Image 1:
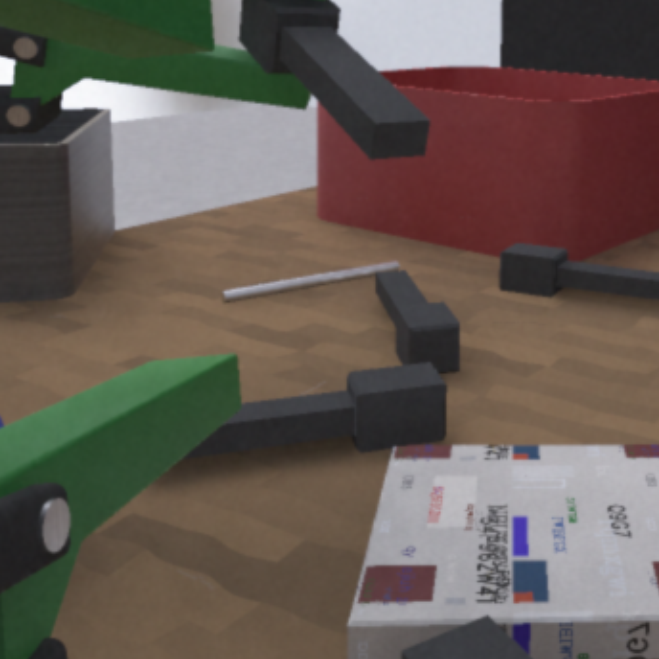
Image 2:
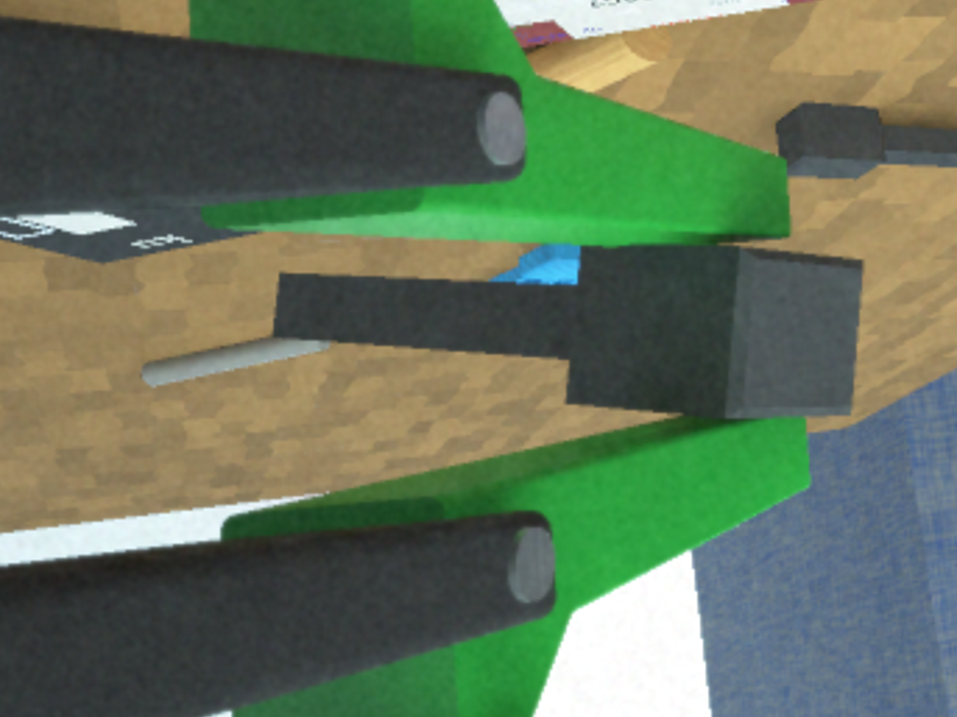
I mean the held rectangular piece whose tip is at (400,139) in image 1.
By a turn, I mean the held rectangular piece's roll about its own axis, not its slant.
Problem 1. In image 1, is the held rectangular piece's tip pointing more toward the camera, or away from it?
Toward
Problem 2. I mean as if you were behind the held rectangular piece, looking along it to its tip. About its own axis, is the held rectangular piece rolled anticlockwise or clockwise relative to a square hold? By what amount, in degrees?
Clockwise, 6°
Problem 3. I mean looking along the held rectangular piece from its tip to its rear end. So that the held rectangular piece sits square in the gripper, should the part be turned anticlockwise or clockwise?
Clockwise
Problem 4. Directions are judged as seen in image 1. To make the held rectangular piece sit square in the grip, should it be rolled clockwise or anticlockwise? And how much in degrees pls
Clockwise, 6°
